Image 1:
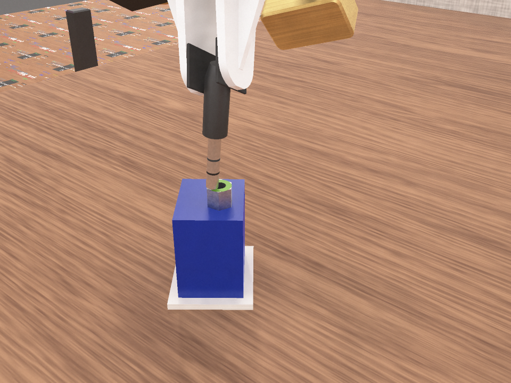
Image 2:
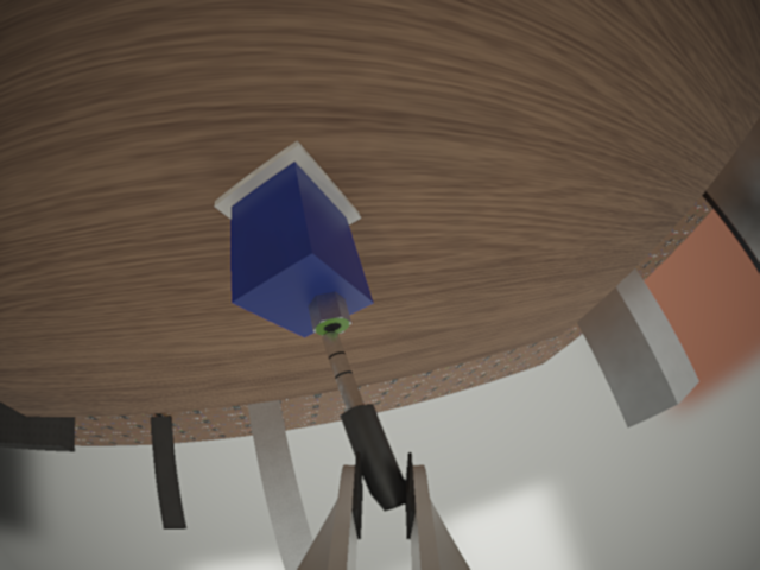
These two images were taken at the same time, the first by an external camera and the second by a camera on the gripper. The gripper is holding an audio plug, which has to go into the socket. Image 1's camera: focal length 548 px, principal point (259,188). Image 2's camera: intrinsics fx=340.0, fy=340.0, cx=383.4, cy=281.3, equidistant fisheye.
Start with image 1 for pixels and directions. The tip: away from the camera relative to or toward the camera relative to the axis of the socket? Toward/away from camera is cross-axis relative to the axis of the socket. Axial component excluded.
toward
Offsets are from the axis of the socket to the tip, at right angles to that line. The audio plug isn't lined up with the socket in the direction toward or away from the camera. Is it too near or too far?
Too near
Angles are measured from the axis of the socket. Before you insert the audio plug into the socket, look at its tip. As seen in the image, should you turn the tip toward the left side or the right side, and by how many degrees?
The right side, 4 degrees
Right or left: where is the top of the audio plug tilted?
right
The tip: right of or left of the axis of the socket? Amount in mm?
left, 4 mm
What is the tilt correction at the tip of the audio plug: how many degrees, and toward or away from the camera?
2° toward the camera
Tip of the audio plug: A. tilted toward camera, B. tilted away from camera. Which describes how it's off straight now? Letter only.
B
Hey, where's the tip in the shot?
(212,187)
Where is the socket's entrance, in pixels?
(219,185)
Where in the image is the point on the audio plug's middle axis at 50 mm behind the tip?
(217,93)
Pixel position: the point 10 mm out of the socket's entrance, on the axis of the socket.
(218,168)
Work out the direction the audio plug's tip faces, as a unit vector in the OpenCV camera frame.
[-0.09, 0.85, 0.52]
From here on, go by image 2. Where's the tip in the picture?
(329,334)
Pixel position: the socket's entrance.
(332,327)
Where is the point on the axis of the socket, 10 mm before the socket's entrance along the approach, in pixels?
(338,352)
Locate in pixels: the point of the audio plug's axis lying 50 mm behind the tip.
(379,467)
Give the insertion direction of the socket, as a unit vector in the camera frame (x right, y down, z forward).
[-0.28, -0.80, 0.53]
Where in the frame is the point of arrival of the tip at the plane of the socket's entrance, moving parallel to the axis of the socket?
(329,333)
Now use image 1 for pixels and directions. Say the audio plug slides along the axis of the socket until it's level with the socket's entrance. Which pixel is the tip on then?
(212,188)
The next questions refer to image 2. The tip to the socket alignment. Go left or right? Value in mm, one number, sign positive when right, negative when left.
2
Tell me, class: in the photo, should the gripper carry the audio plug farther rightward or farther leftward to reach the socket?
It should carry it farther rightward.
